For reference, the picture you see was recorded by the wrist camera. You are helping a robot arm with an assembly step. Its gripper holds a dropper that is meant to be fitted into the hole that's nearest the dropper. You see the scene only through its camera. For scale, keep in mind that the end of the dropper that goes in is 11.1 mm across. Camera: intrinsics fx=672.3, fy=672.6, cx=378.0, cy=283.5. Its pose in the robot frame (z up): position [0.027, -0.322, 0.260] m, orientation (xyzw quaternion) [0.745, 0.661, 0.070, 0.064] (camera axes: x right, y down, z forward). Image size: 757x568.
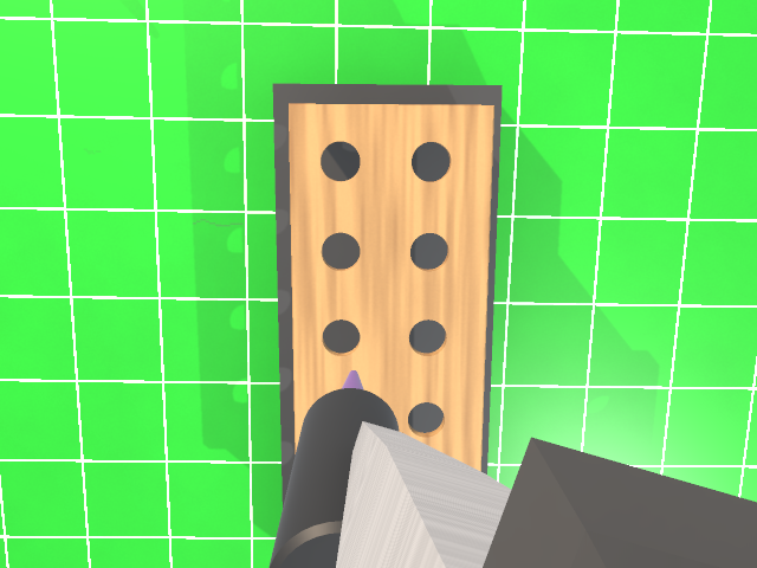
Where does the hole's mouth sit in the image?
[341, 338]
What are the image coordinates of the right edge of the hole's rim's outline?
[360, 339]
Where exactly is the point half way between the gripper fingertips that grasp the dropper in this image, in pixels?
[353, 508]
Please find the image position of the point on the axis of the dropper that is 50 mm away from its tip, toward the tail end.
[348, 462]
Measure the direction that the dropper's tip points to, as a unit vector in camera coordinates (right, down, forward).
[-0.02, -0.19, 0.98]
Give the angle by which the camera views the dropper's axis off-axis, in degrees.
18.5°
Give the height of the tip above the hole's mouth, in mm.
36.3 mm
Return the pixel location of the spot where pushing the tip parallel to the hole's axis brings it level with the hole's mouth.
[355, 336]
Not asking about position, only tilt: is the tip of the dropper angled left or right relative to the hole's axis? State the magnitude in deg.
0.0°
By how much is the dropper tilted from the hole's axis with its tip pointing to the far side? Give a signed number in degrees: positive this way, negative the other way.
0.0
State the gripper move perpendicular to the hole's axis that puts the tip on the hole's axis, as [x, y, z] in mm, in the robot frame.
[0.0, -4.5, 0.0]
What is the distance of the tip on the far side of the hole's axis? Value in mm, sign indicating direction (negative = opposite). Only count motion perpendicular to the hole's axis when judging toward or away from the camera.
-0.9
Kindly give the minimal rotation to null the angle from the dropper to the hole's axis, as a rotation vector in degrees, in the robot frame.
[0, 0, 0]
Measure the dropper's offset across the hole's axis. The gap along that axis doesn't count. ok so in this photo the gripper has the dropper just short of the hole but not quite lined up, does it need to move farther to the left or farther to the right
farther to the left
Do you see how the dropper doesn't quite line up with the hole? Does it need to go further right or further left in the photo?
It needs to go further left.
